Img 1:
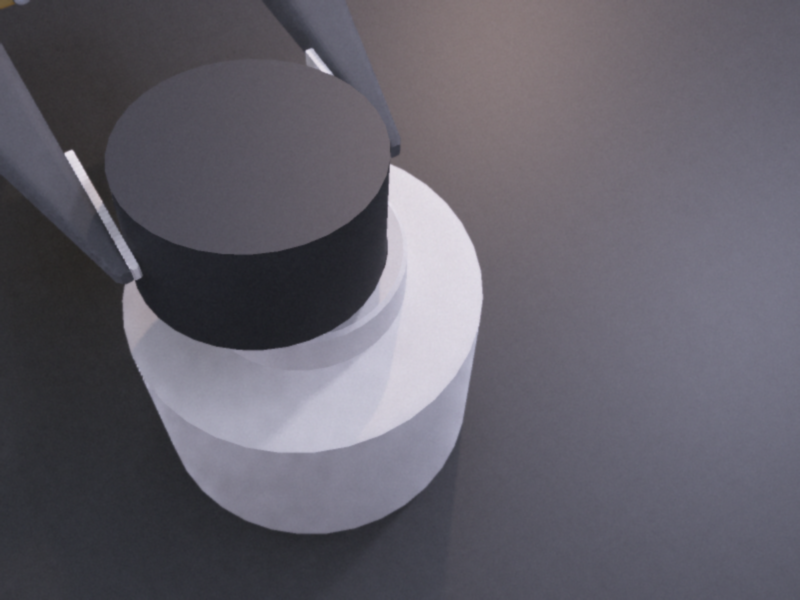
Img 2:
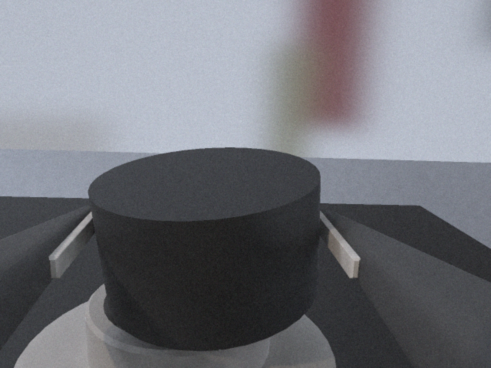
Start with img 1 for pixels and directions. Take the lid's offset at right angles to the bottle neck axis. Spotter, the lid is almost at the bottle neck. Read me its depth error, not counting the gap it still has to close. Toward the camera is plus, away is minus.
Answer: +2.5 mm
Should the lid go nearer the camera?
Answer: No
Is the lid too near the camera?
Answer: Yes
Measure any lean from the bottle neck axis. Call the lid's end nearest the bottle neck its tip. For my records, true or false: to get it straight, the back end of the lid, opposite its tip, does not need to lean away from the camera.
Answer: True
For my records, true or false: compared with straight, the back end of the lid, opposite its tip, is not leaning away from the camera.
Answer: False
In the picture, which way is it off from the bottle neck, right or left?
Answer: left
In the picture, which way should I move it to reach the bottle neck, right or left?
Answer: right
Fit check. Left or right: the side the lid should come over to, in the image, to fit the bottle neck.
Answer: Right
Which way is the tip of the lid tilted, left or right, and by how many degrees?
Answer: Left, 3 degrees
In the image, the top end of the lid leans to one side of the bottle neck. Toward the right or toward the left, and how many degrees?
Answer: Toward the right, 3°
